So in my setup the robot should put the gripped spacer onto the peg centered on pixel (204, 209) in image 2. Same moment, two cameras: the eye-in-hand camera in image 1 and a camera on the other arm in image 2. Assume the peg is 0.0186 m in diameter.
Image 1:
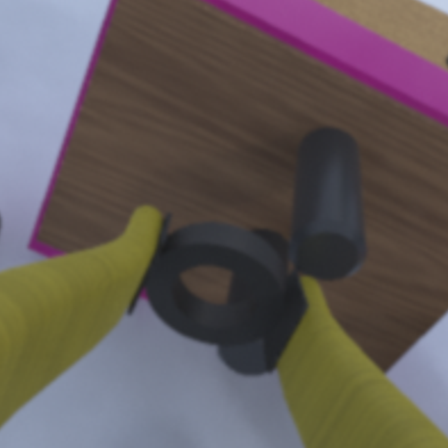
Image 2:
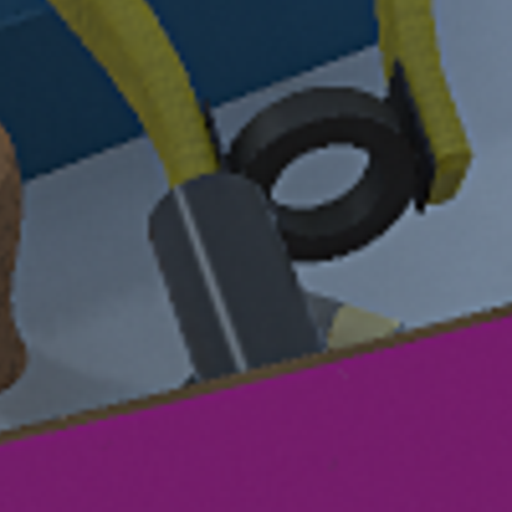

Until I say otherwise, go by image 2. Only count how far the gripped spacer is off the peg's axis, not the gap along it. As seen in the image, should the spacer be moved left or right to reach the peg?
Left
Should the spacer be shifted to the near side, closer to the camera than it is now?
Yes
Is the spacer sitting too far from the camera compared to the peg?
Yes
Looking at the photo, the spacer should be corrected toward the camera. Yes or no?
Yes
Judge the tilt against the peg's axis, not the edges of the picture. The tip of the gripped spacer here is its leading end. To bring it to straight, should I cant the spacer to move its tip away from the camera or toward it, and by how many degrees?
Tip away from the camera, 3°
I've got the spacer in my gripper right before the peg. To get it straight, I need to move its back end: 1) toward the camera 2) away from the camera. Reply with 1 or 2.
1
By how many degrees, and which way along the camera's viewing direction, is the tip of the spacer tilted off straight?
3° toward the camera
